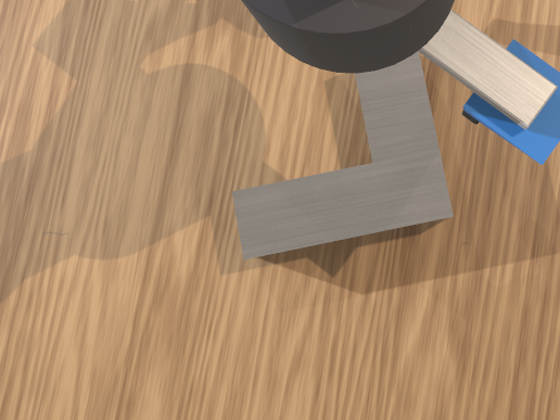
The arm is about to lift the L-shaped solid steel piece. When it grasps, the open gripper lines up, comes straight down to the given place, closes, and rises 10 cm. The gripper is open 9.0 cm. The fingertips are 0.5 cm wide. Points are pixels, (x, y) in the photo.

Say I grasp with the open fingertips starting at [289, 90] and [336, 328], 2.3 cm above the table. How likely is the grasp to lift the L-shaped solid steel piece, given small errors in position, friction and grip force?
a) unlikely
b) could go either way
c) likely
a
